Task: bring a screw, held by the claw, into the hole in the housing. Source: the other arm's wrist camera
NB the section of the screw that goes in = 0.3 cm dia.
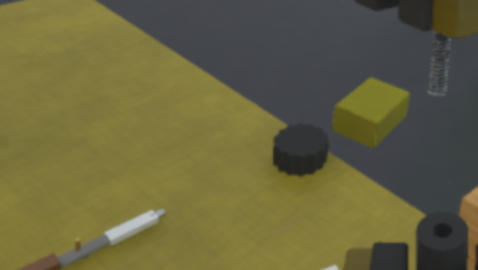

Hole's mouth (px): (442, 230)
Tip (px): (437, 93)
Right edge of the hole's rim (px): (452, 230)
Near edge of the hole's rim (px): (442, 237)
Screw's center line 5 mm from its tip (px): (439, 63)
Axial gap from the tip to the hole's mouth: 28.3 mm
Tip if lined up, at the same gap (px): (444, 89)
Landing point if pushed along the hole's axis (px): (435, 235)
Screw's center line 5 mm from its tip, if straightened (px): (437, 65)

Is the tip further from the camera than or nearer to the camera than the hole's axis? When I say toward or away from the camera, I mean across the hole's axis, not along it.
Nearer

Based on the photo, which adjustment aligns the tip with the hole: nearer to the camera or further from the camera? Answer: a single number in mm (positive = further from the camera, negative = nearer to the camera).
+1.2

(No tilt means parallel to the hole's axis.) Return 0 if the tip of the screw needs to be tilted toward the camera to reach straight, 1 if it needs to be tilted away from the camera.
1

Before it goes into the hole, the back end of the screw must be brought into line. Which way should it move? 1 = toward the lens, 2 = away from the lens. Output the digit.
1
